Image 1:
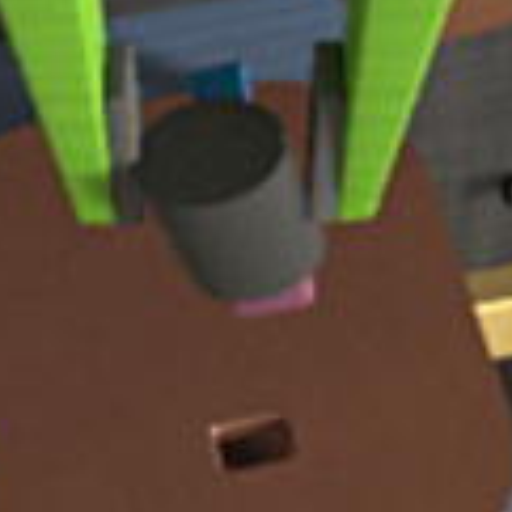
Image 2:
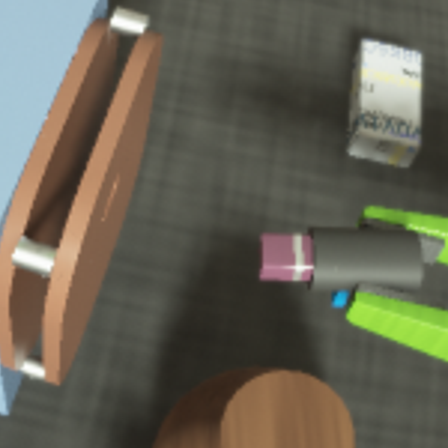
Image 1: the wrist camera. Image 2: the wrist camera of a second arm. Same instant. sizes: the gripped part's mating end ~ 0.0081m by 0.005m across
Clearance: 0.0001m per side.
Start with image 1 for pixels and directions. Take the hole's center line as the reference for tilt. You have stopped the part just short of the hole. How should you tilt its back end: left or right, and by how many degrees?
Right, 10°

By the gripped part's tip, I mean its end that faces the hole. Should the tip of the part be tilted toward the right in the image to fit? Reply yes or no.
no

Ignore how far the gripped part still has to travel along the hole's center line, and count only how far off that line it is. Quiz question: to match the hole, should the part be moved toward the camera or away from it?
Toward it

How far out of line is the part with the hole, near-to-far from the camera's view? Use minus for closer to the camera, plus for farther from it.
+2.4 mm

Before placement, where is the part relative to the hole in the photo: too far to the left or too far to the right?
It's too far to the right.

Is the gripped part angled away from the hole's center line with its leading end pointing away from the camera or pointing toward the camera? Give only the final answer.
away

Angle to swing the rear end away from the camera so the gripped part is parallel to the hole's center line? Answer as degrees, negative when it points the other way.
9

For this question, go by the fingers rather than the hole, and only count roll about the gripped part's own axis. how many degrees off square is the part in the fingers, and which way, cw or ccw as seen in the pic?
7° ccw

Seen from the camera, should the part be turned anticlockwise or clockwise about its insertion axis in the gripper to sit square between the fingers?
Clockwise
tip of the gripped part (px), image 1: (270, 289)
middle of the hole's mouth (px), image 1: (253, 442)
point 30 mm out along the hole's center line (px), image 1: (256, 312)
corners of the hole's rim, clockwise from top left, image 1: (212, 429), (283, 414), (294, 456), (222, 471)
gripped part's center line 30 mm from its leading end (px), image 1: (208, 155)
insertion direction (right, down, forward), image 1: [0.03, 0.45, 0.89]
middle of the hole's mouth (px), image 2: (111, 197)
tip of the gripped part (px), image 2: (260, 256)
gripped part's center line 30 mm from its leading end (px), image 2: (412, 260)
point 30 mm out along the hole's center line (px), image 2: (262, 242)
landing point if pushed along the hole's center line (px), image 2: (107, 210)
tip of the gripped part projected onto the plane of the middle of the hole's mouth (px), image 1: (266, 424)
